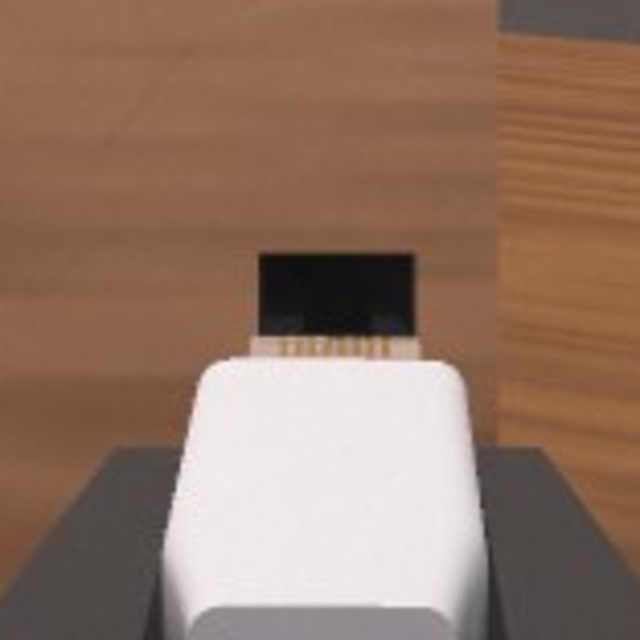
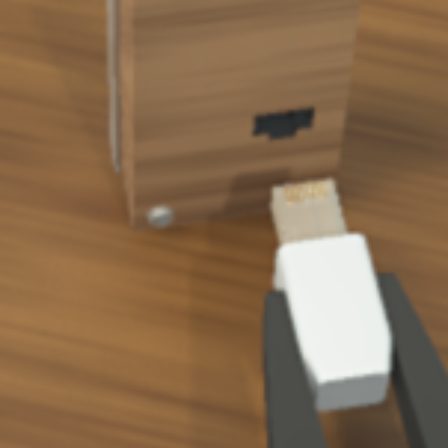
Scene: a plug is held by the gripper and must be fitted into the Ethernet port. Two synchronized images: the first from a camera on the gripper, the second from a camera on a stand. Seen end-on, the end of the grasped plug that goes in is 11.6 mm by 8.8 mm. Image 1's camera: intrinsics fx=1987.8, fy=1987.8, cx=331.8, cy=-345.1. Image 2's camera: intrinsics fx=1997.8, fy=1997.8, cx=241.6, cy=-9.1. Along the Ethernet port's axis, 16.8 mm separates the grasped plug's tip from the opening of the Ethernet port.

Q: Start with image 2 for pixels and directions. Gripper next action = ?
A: It's lined up and straight, so slide it straight in.
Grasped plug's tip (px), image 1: (335, 383)
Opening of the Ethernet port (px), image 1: (337, 299)
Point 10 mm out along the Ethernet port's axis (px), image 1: (336, 345)
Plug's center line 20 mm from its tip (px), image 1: (330, 510)
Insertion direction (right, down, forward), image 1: [0.01, -0.01, 1.00]
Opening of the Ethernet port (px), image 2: (283, 121)
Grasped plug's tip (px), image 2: (301, 192)
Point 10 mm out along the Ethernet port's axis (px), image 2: (294, 163)
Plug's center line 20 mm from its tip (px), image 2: (324, 281)
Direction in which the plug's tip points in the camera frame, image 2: [-0.19, -0.76, 0.62]
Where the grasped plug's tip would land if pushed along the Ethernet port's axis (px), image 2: (283, 122)
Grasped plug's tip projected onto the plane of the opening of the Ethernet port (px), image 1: (337, 301)
